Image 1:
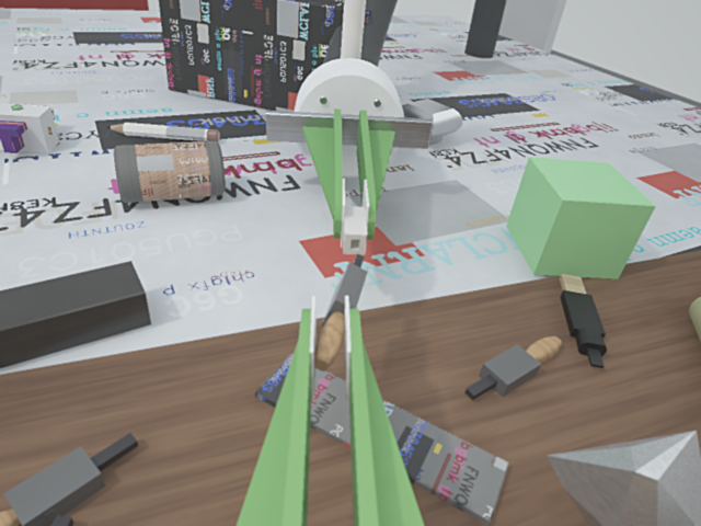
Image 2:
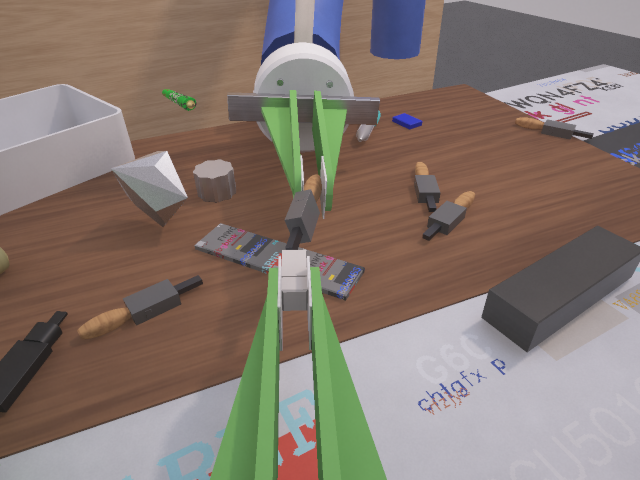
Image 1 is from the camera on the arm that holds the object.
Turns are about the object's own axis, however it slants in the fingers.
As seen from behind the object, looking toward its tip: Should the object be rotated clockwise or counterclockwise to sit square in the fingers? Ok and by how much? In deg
counterclockwise, 21.7°
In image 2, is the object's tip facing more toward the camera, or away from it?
toward
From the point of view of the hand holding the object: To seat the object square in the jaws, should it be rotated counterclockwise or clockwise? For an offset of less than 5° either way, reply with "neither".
counterclockwise
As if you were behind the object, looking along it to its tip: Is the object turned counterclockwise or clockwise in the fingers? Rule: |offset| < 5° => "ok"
clockwise
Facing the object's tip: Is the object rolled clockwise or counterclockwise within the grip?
counterclockwise
